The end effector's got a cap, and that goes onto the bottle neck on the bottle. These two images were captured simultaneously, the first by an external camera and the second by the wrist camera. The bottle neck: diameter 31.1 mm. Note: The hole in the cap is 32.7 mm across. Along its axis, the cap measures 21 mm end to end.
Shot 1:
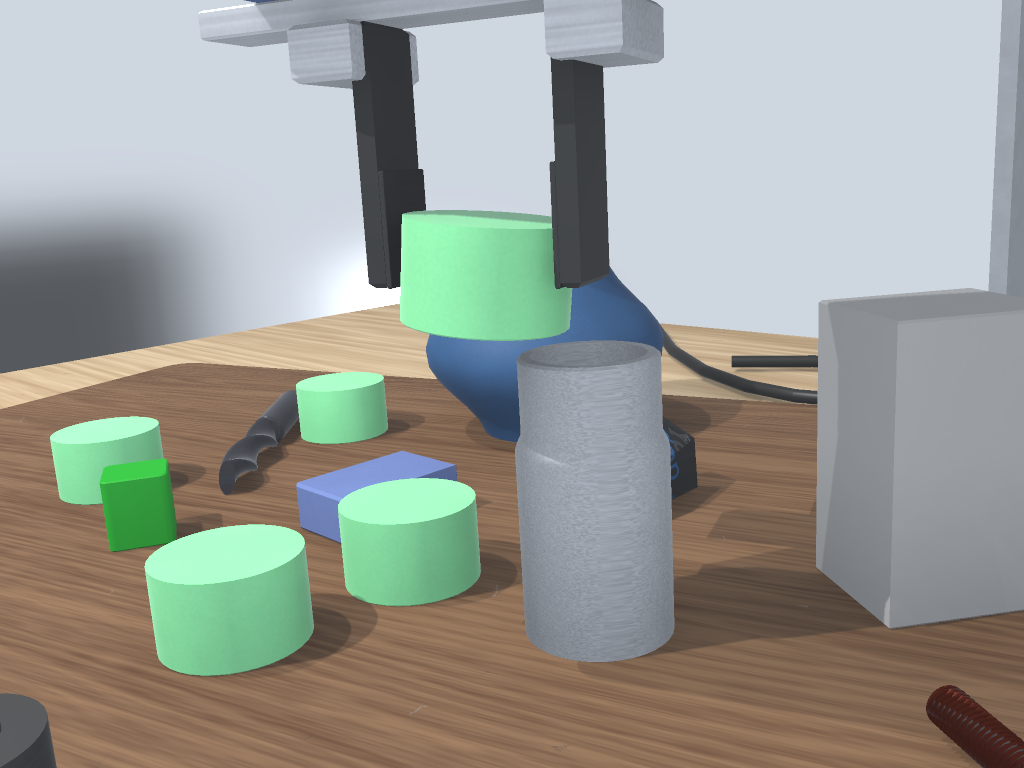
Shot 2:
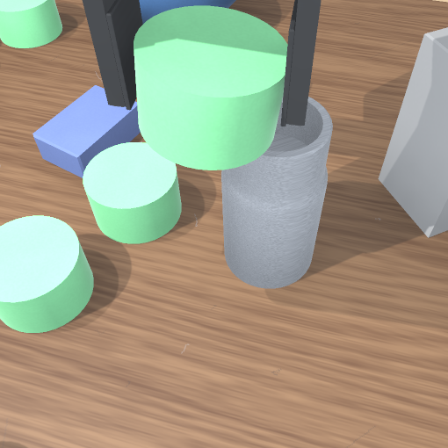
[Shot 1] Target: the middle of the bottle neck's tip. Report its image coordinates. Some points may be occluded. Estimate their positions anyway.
[588, 353]
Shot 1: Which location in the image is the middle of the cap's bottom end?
[485, 322]
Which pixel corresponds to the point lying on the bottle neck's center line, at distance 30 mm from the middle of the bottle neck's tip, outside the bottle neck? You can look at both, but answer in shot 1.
[582, 212]
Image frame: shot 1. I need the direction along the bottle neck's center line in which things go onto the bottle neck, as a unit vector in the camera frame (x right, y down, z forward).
[0.06, 0.97, 0.22]
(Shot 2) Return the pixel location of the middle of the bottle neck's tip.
[278, 121]
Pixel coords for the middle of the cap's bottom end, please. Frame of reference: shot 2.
[207, 121]
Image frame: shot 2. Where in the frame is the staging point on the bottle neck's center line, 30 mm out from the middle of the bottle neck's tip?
[286, 21]
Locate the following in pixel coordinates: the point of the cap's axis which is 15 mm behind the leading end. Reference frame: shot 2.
[211, 72]
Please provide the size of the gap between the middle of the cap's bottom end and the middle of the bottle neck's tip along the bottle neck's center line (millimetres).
8.9
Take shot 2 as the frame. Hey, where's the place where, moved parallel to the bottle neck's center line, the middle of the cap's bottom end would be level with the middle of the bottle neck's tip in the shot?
[209, 147]
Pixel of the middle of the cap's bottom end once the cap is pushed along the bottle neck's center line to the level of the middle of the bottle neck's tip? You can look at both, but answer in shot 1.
[487, 364]
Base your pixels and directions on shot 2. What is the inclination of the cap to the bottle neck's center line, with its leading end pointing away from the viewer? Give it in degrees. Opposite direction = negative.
0.5
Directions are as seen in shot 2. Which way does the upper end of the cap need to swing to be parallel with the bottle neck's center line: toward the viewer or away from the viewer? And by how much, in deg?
0.5° away
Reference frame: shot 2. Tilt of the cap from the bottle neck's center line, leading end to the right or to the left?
left
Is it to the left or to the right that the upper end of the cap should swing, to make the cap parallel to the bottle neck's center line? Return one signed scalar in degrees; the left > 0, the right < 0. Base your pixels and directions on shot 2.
6.4
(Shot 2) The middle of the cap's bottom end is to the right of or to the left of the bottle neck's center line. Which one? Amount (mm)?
19.3 mm left
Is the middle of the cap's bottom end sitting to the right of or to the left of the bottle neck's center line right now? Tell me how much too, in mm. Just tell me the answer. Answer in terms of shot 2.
19.3 mm left
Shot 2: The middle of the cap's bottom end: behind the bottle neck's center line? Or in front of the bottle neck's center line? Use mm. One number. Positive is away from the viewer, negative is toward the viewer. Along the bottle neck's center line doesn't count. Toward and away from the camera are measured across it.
-11.3
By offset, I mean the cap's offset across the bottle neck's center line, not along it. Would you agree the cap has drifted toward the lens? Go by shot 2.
Yes
